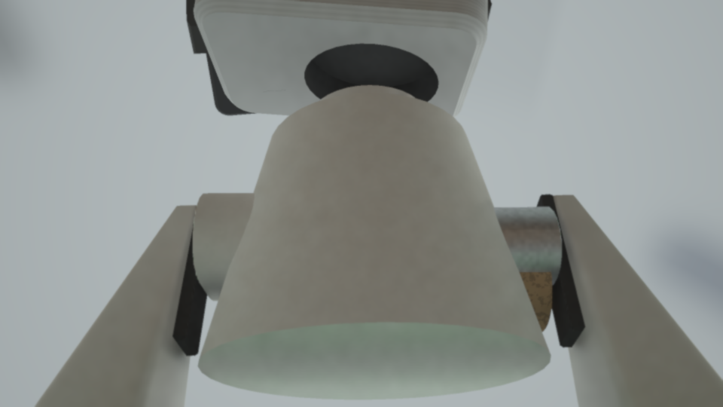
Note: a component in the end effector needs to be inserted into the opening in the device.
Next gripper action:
Swing the component's tail end 4.9° left and 8.1° farther from the camera, pivoting on its tip. Then push it straight in.

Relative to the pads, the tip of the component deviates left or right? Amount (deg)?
0.0°
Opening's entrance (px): (371, 83)
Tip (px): (367, 123)
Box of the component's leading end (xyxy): [308, 85, 427, 154]
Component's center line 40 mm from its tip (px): (372, 328)
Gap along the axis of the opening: 9.0 mm
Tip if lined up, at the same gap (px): (367, 123)
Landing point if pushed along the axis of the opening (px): (371, 82)
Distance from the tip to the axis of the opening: 0.2 mm
